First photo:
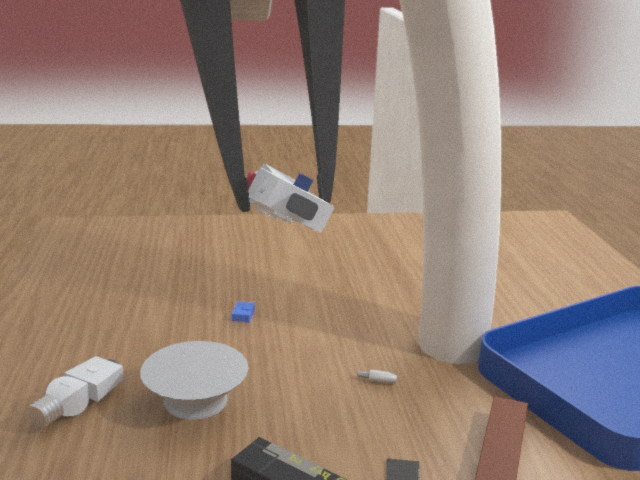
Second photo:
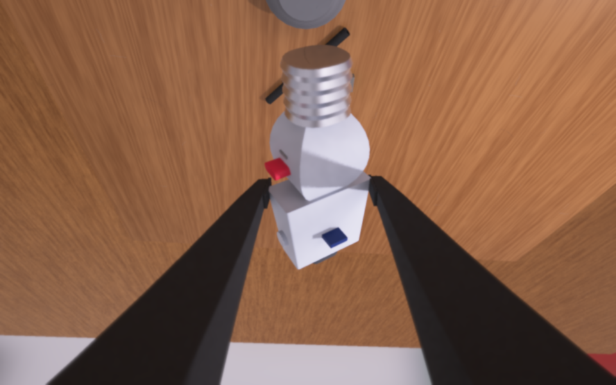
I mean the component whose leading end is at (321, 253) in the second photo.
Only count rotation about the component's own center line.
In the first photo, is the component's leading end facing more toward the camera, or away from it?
toward

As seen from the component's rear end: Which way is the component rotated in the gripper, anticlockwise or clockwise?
anticlockwise
